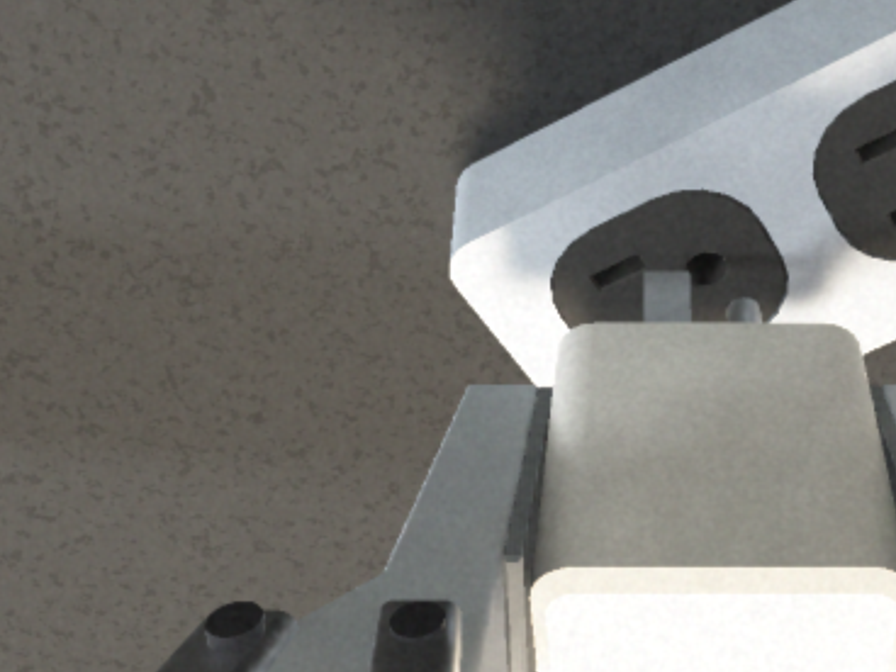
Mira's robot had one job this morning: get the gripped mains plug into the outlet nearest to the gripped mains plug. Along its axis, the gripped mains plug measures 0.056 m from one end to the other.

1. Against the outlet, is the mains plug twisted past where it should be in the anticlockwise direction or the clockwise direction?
clockwise

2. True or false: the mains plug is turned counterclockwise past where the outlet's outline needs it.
False

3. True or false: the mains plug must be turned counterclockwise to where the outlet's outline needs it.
True

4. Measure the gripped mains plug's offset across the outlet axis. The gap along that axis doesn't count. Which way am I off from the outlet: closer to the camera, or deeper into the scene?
Deeper into the scene.

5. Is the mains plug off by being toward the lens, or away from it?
Away from the lens, 2 mm.

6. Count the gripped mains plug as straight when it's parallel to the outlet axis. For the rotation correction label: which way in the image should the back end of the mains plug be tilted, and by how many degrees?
Right, 6°

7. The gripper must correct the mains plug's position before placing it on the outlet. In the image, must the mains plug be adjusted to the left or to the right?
To the left

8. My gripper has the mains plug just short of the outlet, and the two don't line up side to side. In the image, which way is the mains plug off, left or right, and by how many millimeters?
Right, 4 mm
